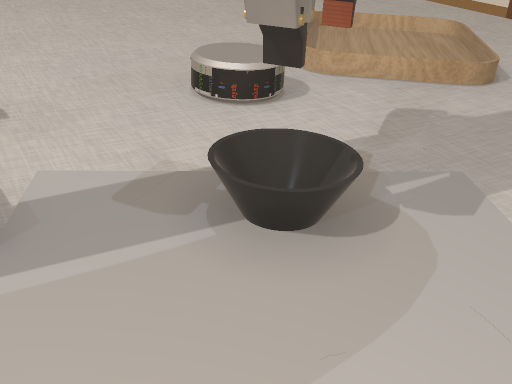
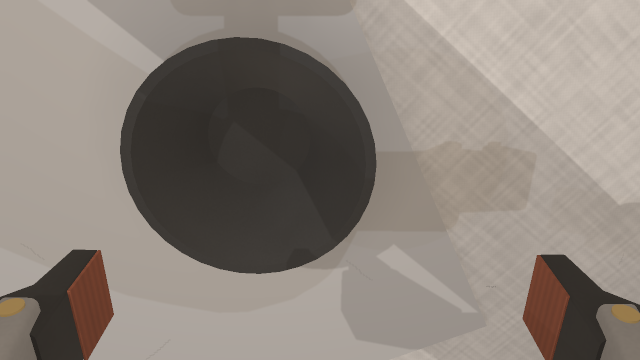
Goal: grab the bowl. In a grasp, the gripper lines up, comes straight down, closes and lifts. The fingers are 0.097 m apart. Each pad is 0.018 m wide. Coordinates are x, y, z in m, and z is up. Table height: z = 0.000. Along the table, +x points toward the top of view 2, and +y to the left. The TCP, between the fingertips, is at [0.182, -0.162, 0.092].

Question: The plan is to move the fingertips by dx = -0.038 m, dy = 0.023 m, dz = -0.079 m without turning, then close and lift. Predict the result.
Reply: It slips out as the fingers close.
